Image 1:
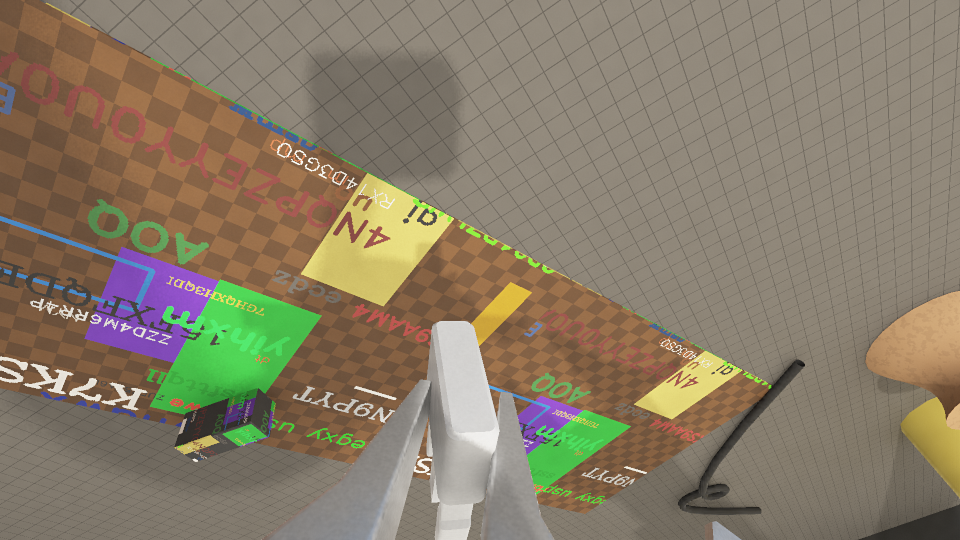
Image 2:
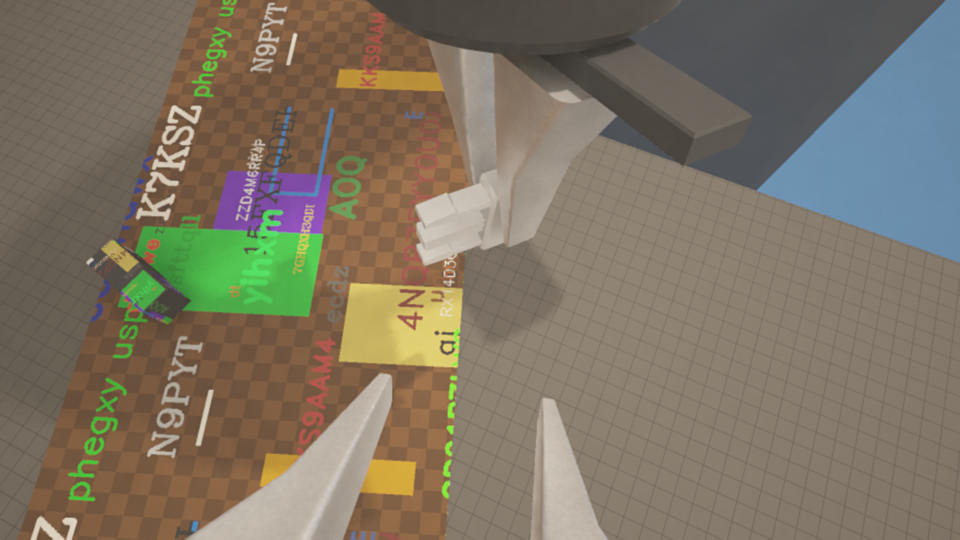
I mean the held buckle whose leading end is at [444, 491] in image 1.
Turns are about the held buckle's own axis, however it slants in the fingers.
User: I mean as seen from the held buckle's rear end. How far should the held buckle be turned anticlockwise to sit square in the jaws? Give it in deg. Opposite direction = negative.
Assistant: -17
